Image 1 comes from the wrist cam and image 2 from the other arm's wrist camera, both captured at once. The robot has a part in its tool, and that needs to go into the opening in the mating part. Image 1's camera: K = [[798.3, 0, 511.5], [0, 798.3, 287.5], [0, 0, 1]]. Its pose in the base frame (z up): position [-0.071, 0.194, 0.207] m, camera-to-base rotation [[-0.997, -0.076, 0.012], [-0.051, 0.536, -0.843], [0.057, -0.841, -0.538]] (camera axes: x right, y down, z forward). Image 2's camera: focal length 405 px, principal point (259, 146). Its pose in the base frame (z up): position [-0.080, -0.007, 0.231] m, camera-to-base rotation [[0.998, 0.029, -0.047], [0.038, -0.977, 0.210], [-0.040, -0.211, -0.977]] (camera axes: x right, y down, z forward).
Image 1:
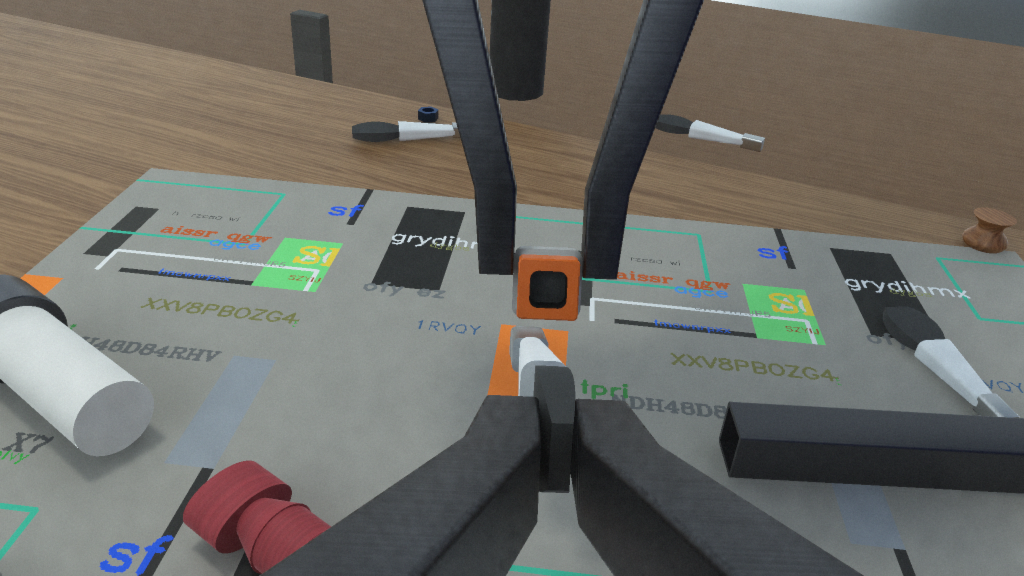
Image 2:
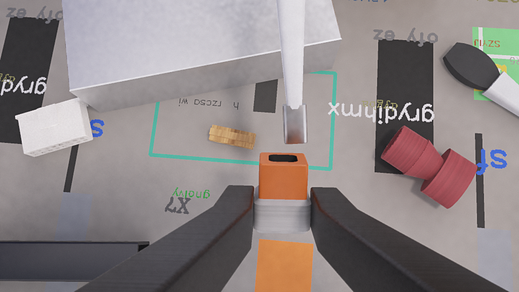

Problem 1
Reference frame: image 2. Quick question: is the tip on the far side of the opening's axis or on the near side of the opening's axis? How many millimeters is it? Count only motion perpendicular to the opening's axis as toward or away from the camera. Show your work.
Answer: Tip at (295, 141), opening at (282, 158)
Gap along the axis ≈ 2.8 mm
Pushed straight in, it lands at (295, 149)
Its miss has a component of 9.5 px to the far side
Scale that way ≈ 0.68 px/mm
Offset = 9.5 / 0.68 = 14.0 mm
Answer: 14.0 mm to the far side
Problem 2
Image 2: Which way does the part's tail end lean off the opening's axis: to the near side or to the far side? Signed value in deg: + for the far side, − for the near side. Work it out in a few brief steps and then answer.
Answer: If it were straight, the part would be seen about 78° from end-on
It's seen about 79° from end-on
Its tail end leans 79 - 78 = 1° to the far side, so its tip points to the near side
Answer: 1
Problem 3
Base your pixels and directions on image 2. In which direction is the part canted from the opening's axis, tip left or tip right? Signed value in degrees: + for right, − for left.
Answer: 4
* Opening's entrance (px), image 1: (548, 289)
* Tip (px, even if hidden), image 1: (526, 342)
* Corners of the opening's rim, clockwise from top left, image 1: (530, 270), (568, 271), (566, 309), (528, 307)
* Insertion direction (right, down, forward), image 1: [0.02, -0.13, 0.99]
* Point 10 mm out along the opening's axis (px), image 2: (283, 129)
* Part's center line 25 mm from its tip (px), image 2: (292, 73)
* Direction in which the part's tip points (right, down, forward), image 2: [0.06, 0.98, 0.19]
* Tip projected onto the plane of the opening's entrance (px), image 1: (526, 340)
